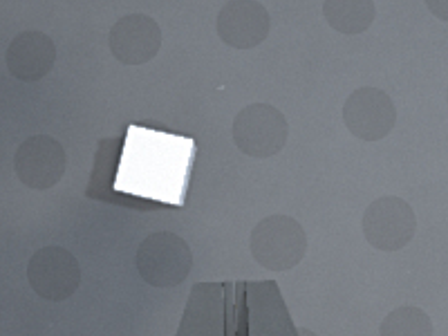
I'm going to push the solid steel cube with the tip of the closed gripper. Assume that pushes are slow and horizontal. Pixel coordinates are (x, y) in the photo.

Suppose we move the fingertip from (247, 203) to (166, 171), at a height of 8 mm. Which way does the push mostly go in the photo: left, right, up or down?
left

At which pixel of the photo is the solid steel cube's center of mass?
(157, 167)

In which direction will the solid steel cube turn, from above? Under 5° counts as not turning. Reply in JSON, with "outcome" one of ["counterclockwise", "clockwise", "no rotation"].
{"outcome": "no rotation"}
